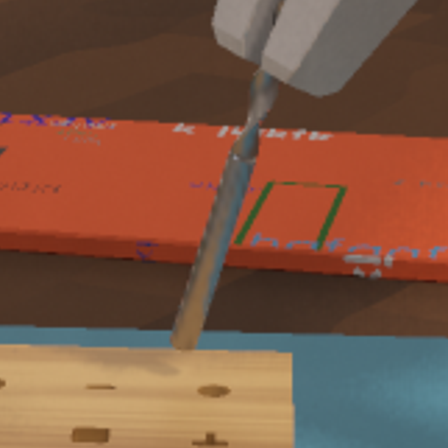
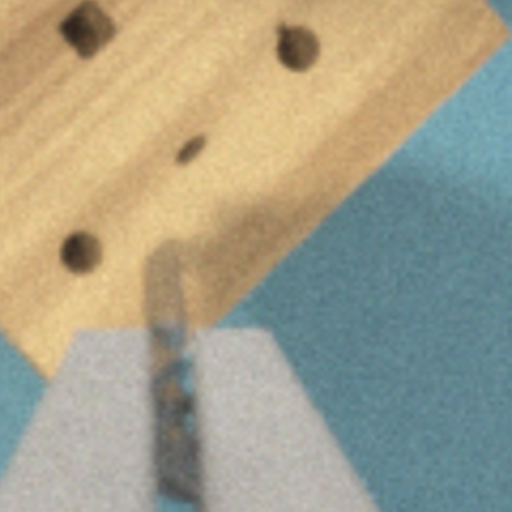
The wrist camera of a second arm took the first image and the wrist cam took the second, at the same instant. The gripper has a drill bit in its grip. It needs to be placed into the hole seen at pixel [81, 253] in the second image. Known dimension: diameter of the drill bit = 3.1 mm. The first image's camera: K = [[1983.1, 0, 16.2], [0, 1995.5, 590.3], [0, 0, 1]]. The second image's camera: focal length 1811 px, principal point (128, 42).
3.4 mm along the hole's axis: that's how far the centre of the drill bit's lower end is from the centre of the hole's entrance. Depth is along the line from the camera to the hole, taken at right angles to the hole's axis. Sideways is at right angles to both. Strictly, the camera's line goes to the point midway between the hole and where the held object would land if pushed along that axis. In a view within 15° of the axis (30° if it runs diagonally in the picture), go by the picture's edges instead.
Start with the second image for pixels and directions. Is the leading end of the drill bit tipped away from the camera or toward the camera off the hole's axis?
Away

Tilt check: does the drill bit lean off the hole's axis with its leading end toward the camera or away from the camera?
Away

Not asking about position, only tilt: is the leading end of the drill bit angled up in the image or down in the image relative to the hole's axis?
Up

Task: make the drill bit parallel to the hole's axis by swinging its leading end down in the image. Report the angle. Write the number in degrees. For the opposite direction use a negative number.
+12

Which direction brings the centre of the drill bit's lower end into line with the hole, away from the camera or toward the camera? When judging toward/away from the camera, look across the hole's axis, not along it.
Toward
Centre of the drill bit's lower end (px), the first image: (181, 345)
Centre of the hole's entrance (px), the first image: (213, 390)
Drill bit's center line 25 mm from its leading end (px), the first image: (249, 135)
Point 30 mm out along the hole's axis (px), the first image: (223, 115)
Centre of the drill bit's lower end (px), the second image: (161, 265)
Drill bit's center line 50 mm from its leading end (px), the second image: (178, 483)
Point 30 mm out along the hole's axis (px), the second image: (187, 303)
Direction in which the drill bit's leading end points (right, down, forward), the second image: [0.00, -0.11, 0.99]
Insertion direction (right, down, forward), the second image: [-0.25, 0.00, 0.97]
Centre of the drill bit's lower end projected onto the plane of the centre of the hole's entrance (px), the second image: (150, 260)
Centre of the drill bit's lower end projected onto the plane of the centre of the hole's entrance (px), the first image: (181, 374)
